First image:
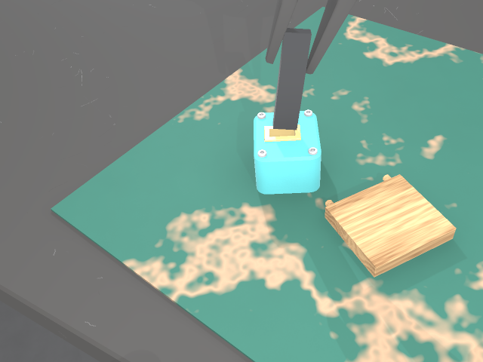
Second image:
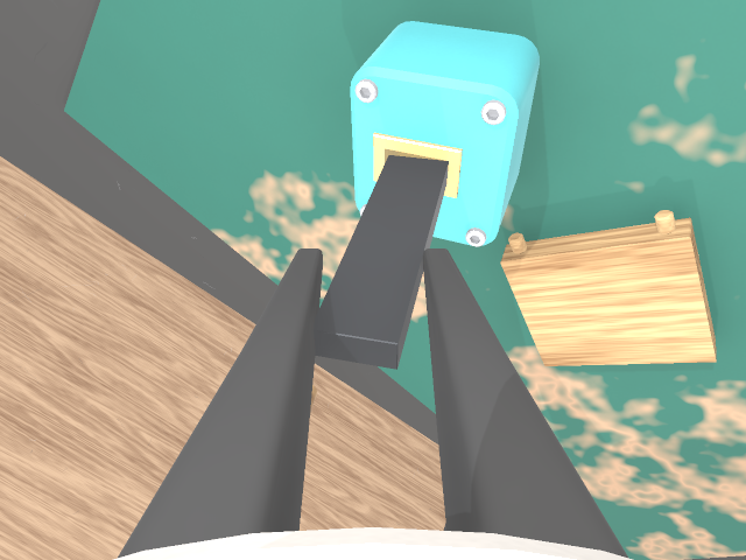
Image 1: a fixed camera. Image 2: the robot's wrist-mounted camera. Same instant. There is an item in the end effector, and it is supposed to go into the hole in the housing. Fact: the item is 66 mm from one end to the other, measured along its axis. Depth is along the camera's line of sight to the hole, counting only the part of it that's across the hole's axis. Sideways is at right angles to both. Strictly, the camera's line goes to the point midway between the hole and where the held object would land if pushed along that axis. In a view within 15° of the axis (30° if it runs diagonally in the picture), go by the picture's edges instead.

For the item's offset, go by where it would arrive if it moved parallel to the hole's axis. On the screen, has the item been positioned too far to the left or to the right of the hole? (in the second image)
It has been positioned too far to the right.
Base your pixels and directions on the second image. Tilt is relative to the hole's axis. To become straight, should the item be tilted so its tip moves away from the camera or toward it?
It should be tilted so its tip moves toward the camera.
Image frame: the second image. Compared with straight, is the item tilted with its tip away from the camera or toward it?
It's tilted with its tip away from the camera.
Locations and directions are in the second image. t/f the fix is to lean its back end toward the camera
false
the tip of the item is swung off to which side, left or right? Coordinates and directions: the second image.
left
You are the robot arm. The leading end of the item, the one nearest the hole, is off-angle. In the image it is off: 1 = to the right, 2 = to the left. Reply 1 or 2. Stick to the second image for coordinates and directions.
2
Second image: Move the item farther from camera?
Yes
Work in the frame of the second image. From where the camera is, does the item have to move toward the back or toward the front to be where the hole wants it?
back
